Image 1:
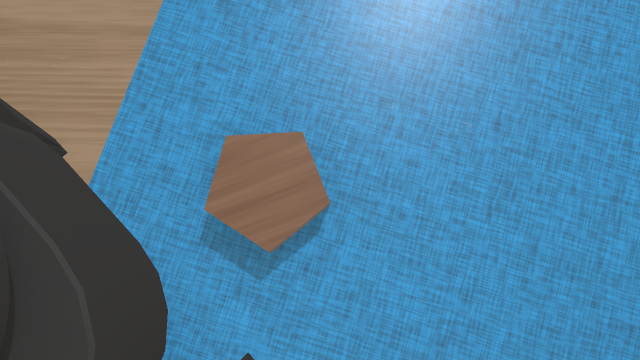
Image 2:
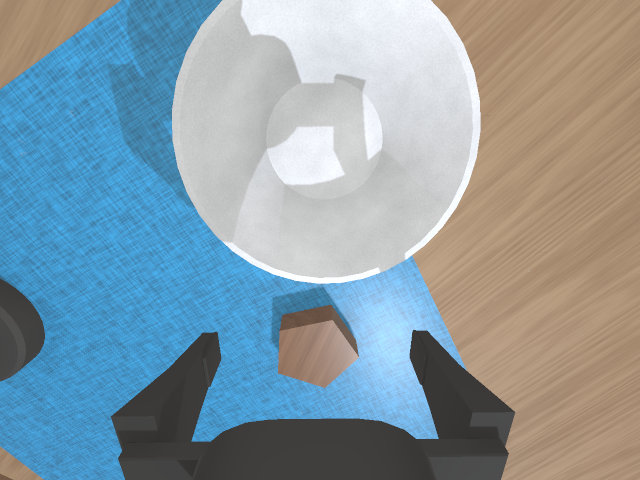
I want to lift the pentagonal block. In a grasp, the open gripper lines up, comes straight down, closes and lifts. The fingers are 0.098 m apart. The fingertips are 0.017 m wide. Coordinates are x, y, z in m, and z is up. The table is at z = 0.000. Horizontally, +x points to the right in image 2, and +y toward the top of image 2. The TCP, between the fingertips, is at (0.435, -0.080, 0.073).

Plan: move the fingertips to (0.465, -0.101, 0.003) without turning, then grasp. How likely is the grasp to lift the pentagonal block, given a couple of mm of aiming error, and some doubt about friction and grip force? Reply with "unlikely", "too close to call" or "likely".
unlikely

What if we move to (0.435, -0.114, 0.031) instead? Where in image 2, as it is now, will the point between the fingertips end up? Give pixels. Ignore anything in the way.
(316, 343)

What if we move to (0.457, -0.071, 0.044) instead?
(352, 298)
